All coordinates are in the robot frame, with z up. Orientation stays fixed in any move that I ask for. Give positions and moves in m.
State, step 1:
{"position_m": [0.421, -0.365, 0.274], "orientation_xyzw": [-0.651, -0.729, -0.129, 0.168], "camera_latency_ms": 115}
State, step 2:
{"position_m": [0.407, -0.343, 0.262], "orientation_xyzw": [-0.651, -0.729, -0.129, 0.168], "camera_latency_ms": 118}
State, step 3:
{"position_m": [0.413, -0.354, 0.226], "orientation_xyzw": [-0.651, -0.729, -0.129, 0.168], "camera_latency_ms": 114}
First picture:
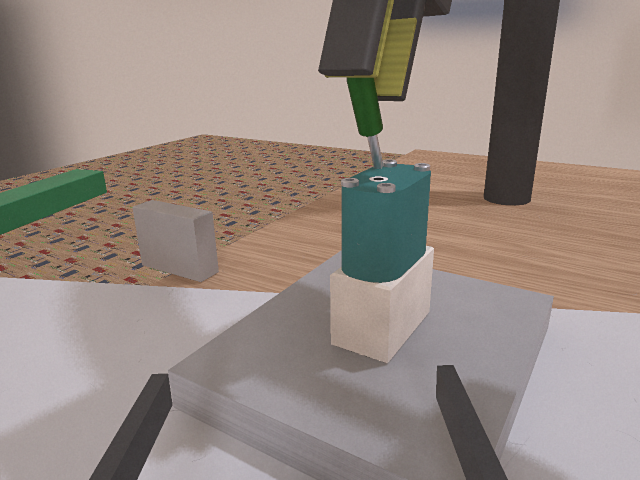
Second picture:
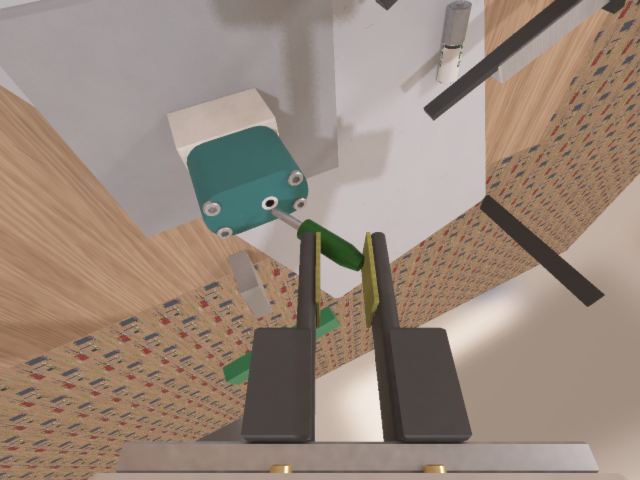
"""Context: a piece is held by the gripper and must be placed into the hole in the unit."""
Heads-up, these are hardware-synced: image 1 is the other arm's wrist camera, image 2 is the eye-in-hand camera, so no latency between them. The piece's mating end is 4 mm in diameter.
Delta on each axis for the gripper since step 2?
[0.006, -0.011, -0.036]

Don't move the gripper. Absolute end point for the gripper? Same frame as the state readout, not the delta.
[0.413, -0.354, 0.226]
